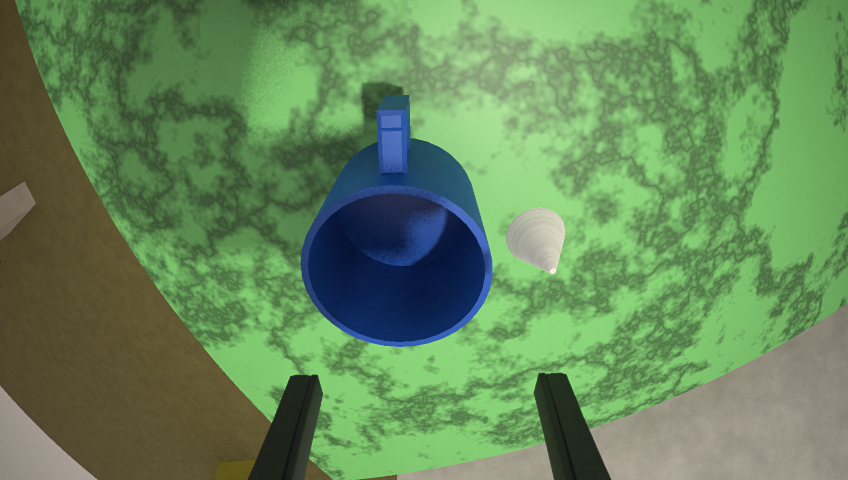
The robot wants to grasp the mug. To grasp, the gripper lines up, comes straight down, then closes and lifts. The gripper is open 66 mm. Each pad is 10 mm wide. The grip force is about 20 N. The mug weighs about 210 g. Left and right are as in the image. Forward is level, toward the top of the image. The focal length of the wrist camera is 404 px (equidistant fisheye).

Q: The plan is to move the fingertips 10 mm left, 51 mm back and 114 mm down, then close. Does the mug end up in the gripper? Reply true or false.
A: false

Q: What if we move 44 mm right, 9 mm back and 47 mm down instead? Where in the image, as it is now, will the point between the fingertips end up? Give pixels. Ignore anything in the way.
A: (534, 309)

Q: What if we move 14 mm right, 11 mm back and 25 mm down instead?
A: (465, 354)
